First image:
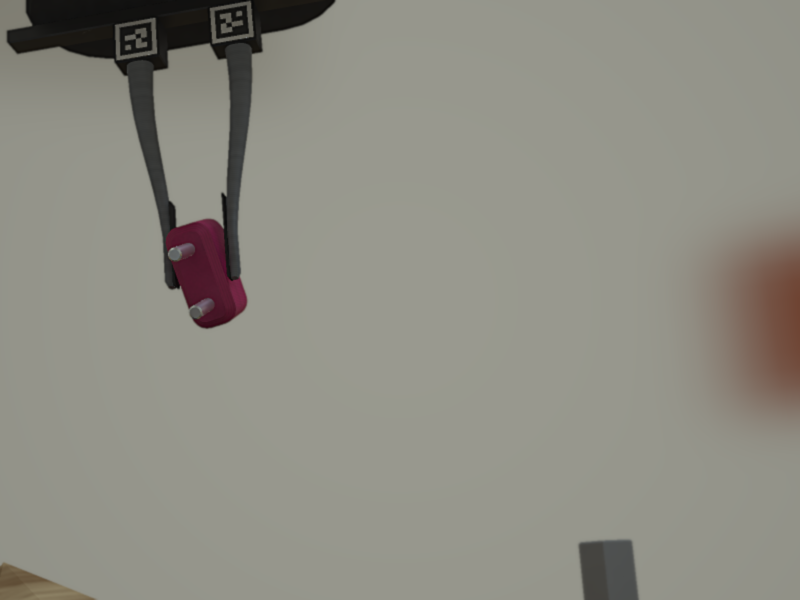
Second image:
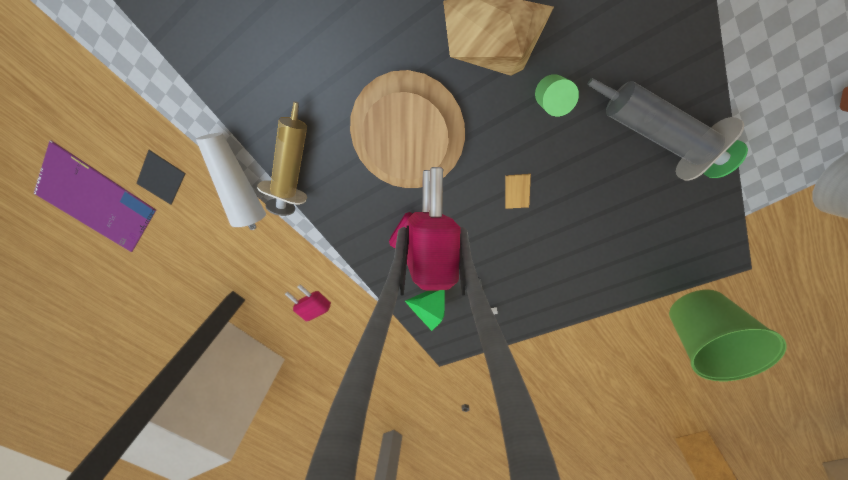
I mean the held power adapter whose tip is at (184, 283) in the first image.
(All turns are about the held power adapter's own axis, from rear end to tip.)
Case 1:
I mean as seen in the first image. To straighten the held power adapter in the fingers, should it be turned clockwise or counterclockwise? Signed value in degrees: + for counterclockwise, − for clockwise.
-9
